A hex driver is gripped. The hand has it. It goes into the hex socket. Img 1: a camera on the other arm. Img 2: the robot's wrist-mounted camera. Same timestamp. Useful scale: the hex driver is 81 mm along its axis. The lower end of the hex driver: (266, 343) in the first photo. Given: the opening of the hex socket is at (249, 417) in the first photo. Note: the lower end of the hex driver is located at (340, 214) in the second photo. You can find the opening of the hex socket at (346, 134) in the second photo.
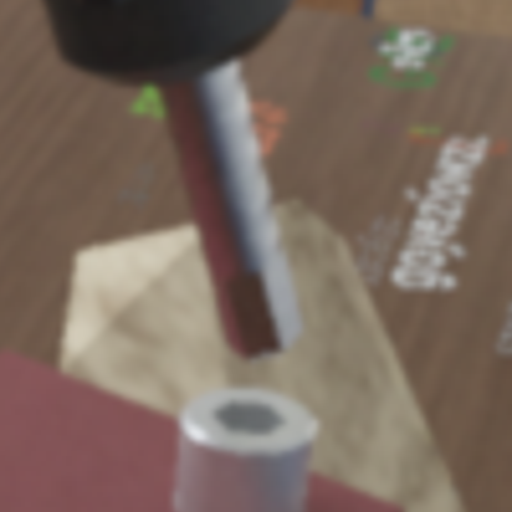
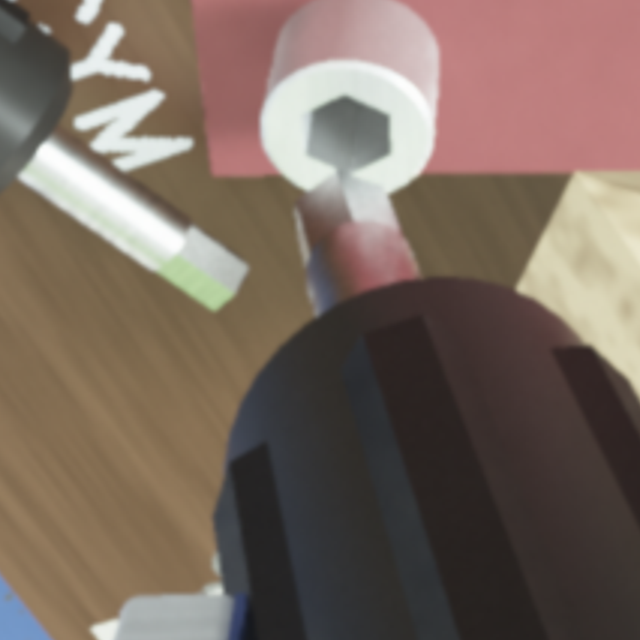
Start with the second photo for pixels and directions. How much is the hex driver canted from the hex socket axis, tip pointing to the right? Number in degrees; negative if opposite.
-11.2
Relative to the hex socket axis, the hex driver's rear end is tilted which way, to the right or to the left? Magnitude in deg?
Right, 11.2 degrees
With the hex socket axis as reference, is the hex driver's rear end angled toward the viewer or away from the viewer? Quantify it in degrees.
Toward, 16.4 degrees
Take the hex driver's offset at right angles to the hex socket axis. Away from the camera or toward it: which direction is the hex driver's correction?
Toward the camera.
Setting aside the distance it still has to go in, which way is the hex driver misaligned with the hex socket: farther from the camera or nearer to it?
Farther
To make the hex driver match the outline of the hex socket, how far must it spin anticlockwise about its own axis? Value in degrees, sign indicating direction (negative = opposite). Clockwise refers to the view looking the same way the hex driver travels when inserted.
-2.5
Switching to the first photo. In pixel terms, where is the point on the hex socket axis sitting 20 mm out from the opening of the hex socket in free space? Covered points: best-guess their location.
(270, 234)
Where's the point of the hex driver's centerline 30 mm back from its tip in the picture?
(194, 67)
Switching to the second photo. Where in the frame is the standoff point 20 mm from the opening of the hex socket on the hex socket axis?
(323, 303)
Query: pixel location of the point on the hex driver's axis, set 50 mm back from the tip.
(469, 595)
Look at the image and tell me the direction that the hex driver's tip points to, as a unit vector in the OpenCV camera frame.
[-0.25, -0.26, 0.93]
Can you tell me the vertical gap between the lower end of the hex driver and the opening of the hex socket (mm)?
8 mm
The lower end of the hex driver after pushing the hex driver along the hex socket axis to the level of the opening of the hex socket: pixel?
(349, 153)
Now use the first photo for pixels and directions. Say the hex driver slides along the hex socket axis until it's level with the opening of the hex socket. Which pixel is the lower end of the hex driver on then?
(258, 411)
